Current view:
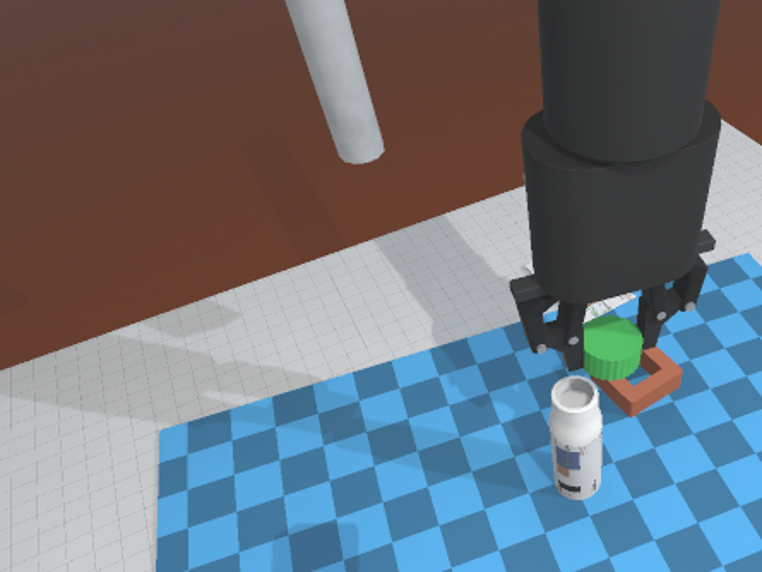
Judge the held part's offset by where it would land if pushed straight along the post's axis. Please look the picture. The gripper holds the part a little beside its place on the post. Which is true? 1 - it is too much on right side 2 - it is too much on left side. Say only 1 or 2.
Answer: 1

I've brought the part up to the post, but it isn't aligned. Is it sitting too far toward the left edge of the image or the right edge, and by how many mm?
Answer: The right edge, 17.7 mm

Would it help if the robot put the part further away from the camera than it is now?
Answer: No

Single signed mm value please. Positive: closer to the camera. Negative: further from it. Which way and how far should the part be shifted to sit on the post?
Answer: 6.4

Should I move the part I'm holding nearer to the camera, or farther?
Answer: I should move it nearer.
